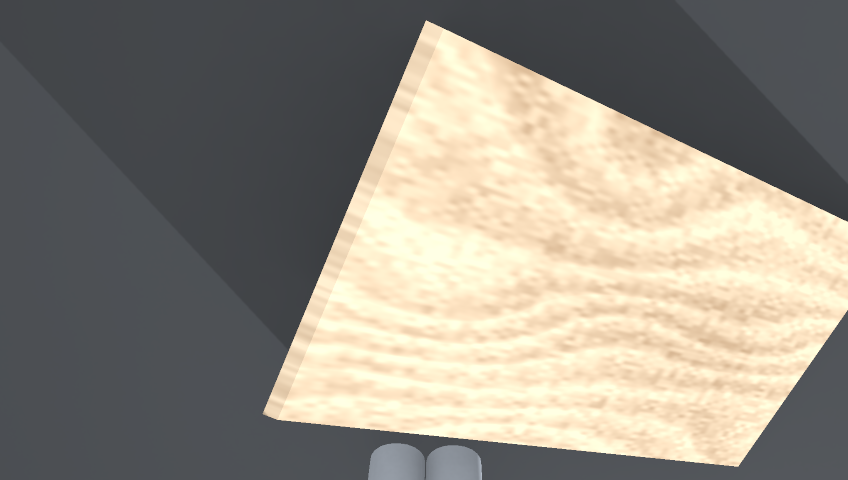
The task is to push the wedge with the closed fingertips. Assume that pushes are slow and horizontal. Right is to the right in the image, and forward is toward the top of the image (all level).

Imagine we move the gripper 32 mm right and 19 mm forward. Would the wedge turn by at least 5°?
Yes.

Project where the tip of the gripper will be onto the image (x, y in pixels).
[600, 371]

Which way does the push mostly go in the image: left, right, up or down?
right
